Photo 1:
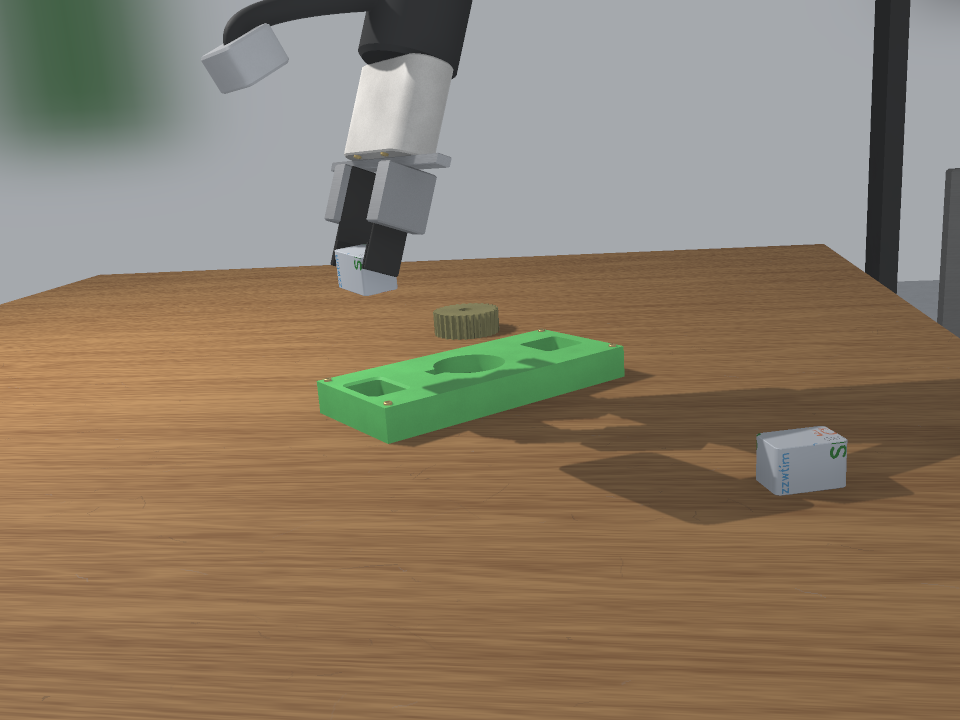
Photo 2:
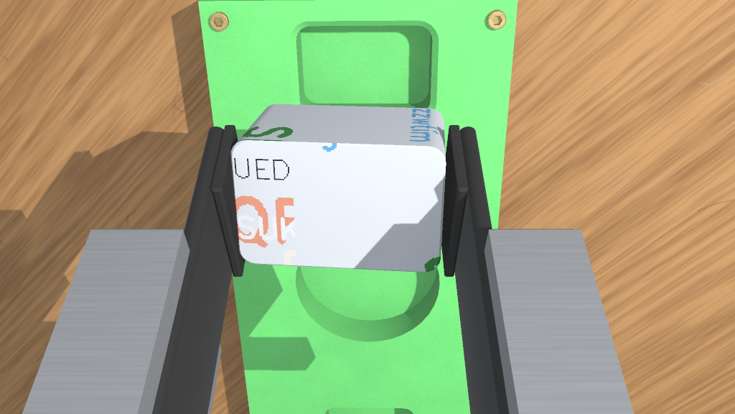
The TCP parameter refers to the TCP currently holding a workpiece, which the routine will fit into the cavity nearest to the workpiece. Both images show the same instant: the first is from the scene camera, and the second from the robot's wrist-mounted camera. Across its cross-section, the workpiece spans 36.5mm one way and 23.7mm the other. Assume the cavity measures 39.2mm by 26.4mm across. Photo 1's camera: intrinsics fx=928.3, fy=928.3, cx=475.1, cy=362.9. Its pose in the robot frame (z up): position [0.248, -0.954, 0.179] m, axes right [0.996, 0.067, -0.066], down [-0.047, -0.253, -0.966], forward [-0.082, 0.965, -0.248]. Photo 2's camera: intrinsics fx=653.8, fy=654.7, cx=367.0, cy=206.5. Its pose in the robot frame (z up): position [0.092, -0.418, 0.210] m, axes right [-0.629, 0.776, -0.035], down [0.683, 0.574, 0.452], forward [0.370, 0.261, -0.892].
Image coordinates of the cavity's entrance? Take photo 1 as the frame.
(375, 386)
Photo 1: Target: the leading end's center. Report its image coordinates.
(368, 288)
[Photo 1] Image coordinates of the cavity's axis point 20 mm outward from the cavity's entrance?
(372, 355)
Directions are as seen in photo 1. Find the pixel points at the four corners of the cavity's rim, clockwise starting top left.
(342, 385), (378, 376), (409, 387), (373, 396)
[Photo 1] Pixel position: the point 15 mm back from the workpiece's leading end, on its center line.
(365, 264)
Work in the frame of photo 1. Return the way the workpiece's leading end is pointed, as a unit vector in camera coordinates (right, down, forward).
[0.07, 0.94, 0.32]
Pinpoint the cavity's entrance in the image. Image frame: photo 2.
(364, 73)
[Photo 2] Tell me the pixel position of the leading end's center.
(352, 161)
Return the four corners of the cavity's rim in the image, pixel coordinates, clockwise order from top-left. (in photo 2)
(294, 27), (433, 26), (430, 116), (299, 116)
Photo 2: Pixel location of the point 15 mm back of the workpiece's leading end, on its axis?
(343, 189)
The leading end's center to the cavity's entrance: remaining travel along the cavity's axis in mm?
63 mm
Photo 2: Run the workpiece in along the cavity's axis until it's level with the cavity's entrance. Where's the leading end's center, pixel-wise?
(364, 77)
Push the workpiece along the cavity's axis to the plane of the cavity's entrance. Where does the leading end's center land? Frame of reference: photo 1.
(377, 385)
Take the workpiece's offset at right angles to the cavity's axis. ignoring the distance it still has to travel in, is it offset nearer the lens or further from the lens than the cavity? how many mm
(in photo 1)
further from the lens, 1 mm
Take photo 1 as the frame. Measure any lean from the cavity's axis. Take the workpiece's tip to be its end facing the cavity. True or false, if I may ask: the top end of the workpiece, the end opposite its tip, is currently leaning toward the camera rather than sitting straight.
True
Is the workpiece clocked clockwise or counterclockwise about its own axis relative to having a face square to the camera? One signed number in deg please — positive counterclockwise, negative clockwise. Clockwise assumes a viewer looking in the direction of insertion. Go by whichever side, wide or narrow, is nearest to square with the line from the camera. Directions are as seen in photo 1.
28
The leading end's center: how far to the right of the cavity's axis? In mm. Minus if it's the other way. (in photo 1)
1
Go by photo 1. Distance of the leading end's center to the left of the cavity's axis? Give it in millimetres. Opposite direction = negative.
-1
